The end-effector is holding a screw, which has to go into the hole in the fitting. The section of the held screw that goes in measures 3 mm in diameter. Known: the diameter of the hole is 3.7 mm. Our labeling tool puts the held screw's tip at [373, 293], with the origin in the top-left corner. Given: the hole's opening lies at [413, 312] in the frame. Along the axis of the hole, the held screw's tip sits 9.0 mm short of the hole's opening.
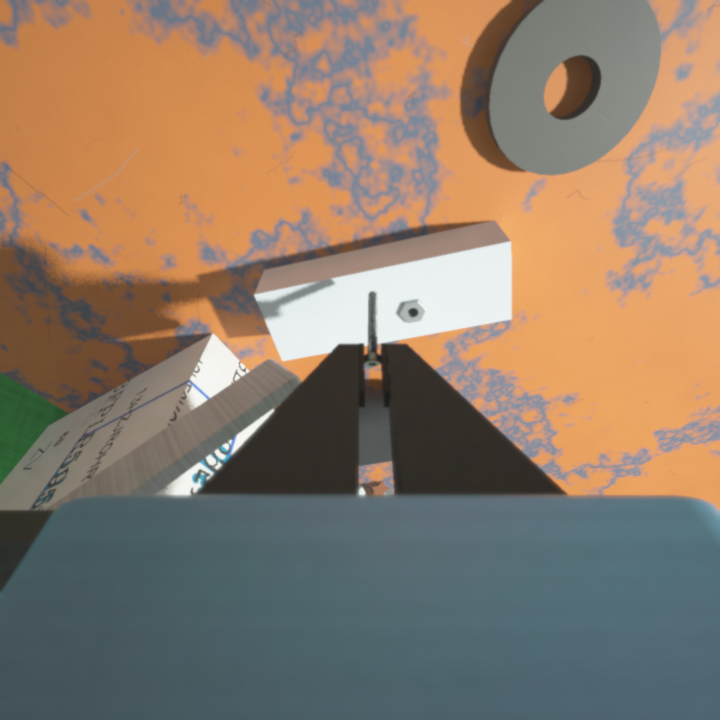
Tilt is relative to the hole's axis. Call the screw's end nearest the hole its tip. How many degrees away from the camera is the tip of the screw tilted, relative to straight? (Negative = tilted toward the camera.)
-25.9°
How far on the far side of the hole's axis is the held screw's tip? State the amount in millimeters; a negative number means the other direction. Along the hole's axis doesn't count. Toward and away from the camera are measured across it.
-14.2
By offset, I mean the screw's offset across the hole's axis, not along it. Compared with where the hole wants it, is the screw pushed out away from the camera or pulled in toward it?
Pulled in
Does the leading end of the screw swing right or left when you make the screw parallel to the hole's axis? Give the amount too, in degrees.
left, 5.4 degrees
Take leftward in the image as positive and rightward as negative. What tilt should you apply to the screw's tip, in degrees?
5.4°
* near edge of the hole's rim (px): [412, 308]
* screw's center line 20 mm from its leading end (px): [372, 352]
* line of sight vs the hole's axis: 31.6 degrees
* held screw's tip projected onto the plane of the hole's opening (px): [372, 280]
